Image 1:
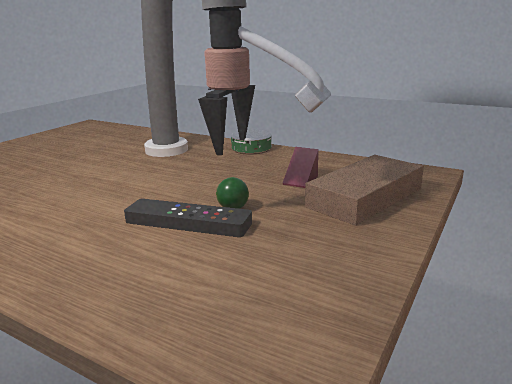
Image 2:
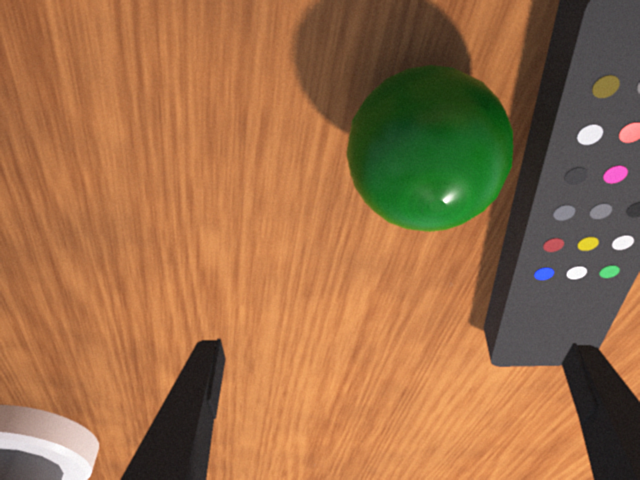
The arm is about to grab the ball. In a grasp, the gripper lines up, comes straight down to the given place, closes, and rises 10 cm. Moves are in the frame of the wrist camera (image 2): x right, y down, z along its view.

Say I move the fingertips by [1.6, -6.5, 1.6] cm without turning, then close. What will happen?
The fingers miss it, and close on air.
